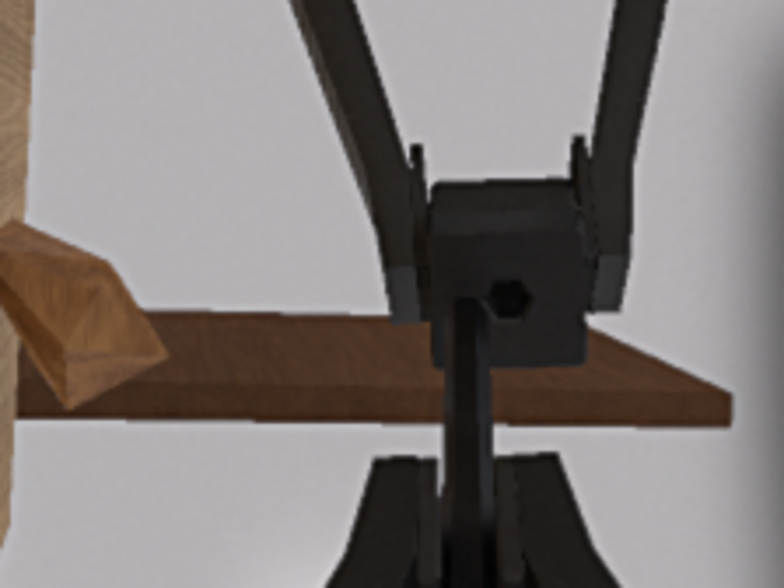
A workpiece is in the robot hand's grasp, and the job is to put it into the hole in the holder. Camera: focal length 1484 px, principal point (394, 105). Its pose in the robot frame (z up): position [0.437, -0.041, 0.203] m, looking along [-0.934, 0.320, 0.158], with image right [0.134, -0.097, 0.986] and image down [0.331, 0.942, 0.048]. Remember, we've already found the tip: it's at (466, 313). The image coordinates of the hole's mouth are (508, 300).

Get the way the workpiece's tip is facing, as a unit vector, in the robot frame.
[-0.98, 0.02, 0.18]
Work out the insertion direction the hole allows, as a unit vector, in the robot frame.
[-0.98, 0.07, 0.18]
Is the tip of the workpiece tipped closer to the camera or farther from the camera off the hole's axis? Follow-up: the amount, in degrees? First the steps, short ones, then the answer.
Tip at (466, 313)
50 mm back along its center line: (469, 532)
If it were straight, that would be at (471, 509)
The difference has a component of 22.9 px farther from the camera
At about 9.14 px/mm, that's 22.9 / 9.14 = 2.5 mm
Its back end leans asin(2.5 / 50) = 3° that way, so its tip points closer to the camera
Final answer: Closer, 3 deg
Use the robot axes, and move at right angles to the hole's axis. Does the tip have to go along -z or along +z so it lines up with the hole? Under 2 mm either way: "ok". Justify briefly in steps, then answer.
Move right ≈ 5.5 mm, along [0.16, -0.17, 0.97]
Move farther from the camera ≈ -0.4 mm, along [0.10, 0.98, 0.16]
z: 5.5 × 0.97 + -0.4 × 0.16 = 5.3 mm
Final answer: +z
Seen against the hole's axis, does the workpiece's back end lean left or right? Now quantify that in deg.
0 deg
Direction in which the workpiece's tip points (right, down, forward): [0.04, -0.30, 0.95]
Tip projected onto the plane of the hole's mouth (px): (466, 305)
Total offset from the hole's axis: 5.5 mm
